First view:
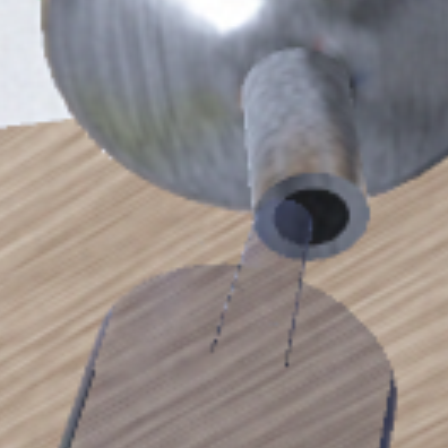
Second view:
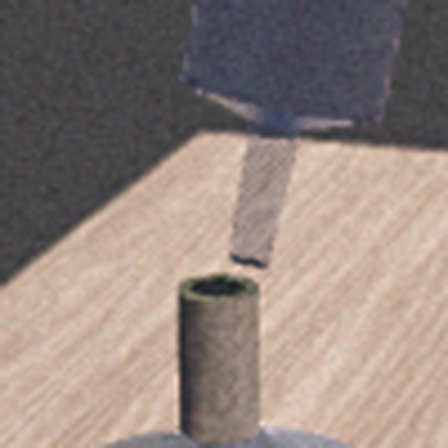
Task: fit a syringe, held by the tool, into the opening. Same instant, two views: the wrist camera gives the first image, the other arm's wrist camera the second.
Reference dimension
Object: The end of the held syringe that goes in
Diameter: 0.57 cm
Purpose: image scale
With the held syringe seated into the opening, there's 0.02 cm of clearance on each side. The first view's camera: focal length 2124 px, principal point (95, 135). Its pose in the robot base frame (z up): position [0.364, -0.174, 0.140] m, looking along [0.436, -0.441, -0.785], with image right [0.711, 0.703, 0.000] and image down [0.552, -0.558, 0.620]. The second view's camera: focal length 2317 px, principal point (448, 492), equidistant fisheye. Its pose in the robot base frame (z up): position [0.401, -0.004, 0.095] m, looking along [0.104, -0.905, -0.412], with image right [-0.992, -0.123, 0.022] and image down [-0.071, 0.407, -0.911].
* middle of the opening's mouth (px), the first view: (311, 217)
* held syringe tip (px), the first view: (283, 221)
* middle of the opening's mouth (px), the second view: (218, 287)
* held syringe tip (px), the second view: (248, 262)
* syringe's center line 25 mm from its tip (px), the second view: (293, 41)
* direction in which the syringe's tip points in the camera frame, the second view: [-0.21, 0.93, 0.29]
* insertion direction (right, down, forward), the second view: [-0.02, 0.91, 0.41]
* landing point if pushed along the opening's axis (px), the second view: (248, 288)
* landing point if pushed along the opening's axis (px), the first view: (281, 196)
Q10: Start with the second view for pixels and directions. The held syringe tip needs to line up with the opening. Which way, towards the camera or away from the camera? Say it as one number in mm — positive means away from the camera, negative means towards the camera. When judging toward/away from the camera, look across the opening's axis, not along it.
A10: +0.5
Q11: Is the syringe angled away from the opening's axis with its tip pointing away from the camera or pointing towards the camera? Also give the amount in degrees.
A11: towards, 6.1 degrees
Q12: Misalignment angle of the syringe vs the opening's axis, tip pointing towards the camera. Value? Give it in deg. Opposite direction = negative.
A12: +6.1
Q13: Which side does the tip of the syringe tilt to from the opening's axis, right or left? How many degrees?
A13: left, 11.7 degrees
